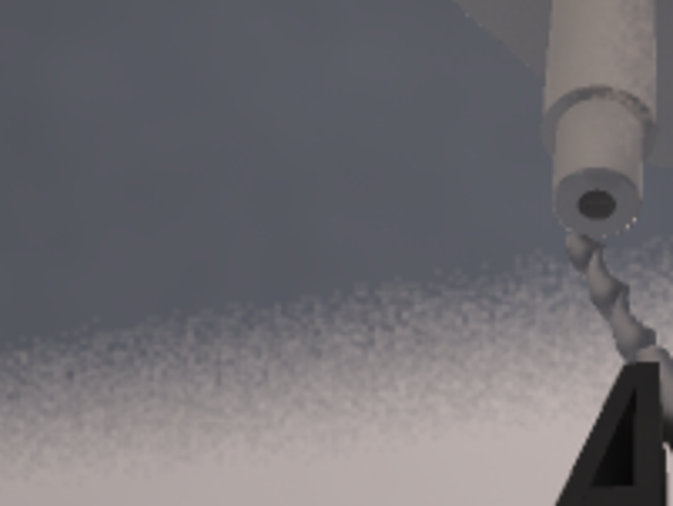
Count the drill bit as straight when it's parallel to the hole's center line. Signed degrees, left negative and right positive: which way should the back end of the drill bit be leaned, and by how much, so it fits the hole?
-14°
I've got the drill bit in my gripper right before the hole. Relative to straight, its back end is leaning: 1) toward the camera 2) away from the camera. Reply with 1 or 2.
1
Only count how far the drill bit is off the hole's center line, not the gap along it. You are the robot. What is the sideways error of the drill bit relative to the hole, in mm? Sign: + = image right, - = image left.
-1.6 mm
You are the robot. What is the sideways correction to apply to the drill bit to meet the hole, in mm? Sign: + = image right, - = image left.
+1.6 mm
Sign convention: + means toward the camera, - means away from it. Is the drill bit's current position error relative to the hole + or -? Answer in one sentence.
The error is -.
